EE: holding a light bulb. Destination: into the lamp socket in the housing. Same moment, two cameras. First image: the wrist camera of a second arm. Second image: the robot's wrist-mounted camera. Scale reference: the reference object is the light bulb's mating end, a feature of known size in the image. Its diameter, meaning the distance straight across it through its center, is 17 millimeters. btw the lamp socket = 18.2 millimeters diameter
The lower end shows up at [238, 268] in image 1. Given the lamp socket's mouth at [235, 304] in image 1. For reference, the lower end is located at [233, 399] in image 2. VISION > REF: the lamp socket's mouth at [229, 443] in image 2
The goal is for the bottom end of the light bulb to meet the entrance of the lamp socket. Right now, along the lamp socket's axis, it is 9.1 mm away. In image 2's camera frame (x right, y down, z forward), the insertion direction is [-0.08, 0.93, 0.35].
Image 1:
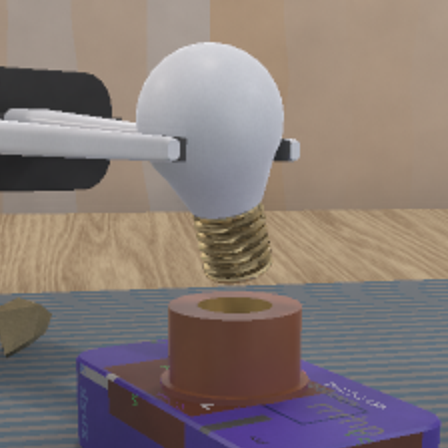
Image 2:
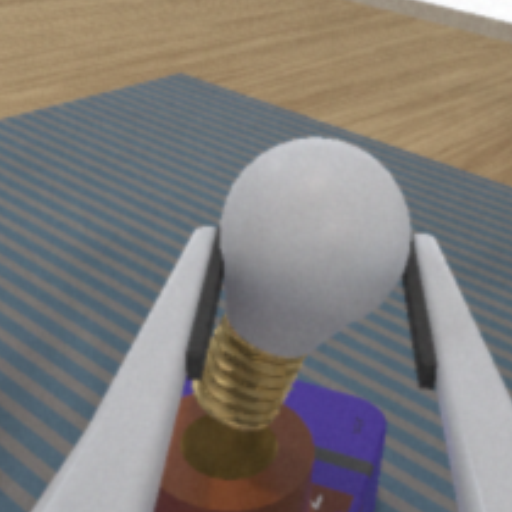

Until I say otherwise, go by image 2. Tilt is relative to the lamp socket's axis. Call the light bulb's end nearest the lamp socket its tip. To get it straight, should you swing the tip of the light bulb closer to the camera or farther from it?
farther
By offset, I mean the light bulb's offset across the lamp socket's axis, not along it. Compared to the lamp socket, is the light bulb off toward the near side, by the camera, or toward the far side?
Toward the far side, 1.2 mm.
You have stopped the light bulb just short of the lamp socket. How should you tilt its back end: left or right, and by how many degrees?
Left, 19.0°
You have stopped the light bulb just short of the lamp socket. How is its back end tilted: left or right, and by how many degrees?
Right, 19.0°
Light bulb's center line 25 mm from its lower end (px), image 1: [219, 169]
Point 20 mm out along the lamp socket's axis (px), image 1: [235, 221]
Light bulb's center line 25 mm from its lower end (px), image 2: [287, 288]
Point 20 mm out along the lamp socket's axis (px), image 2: [235, 353]
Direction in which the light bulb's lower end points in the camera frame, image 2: [-0.40, 0.87, 0.28]
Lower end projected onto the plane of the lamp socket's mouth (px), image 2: [230, 439]
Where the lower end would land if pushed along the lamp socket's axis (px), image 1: [238, 305]
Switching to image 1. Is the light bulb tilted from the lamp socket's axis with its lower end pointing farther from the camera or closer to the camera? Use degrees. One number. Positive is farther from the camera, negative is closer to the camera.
16.1
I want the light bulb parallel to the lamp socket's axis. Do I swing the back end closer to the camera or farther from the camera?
Farther
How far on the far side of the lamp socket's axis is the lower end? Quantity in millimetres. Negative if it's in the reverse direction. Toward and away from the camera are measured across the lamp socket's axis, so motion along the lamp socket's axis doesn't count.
-0.9
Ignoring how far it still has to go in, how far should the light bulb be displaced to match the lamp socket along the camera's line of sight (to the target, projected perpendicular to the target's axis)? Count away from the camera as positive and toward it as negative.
+0.9 mm
